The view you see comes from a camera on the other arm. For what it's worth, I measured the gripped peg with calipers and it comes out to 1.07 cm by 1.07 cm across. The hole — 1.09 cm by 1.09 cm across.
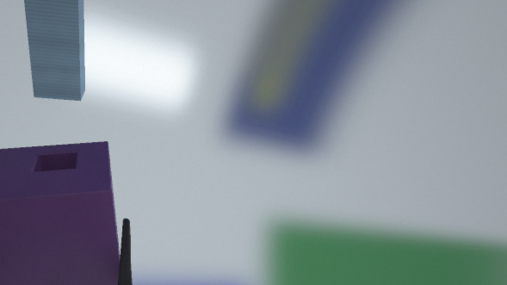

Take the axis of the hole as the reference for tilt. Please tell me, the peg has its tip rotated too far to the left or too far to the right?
Too far to the left.
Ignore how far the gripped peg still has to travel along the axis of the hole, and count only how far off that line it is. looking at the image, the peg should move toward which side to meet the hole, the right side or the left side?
the left side
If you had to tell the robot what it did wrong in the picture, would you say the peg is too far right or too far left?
I'd say it's too far right.
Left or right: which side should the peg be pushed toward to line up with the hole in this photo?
left
